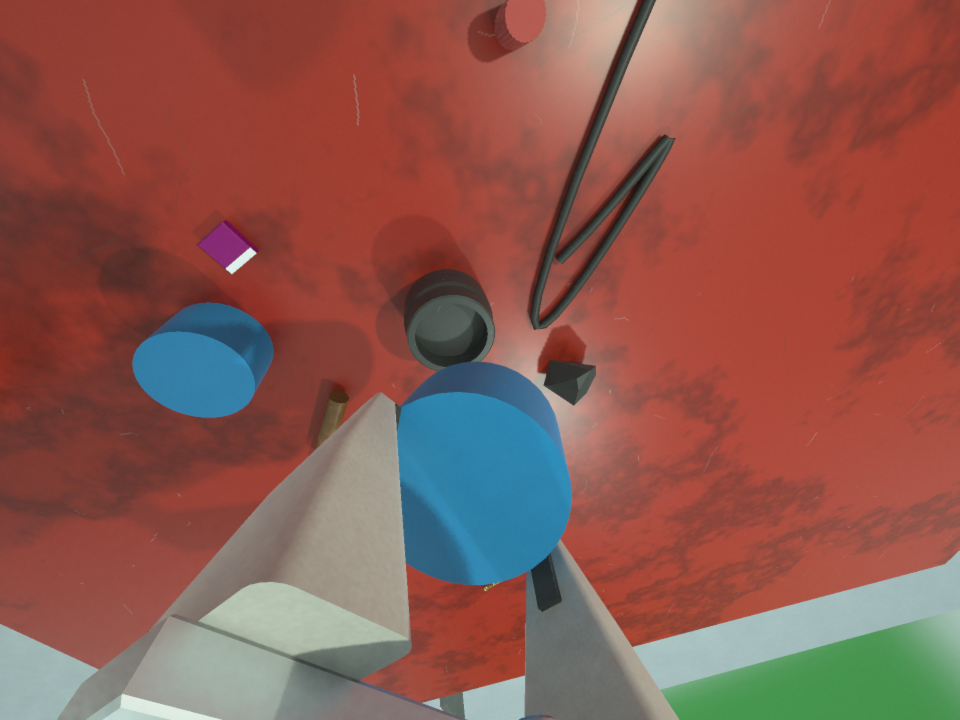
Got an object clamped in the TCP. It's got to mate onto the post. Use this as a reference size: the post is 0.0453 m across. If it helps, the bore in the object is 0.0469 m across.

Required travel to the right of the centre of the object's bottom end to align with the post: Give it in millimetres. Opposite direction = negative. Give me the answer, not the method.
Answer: -2

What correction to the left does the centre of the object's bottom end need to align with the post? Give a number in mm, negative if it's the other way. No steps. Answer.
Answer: 2

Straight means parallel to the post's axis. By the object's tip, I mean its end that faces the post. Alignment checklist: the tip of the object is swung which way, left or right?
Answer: right

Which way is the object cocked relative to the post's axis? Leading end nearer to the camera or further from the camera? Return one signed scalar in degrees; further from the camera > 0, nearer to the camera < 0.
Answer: 23

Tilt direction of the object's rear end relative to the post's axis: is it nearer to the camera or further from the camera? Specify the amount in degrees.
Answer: 23° nearer

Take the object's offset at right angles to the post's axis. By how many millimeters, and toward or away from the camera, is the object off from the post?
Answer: 7 mm toward the camera.
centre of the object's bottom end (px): (478, 438)
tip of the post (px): (451, 337)
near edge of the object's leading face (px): (470, 361)
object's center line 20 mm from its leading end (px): (469, 469)
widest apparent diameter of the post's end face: 85 px
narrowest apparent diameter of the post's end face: 74 px
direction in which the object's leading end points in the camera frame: [0.12, -0.21, 0.97]
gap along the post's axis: 80 mm
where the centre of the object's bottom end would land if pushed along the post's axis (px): (454, 323)
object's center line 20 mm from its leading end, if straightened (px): (489, 490)
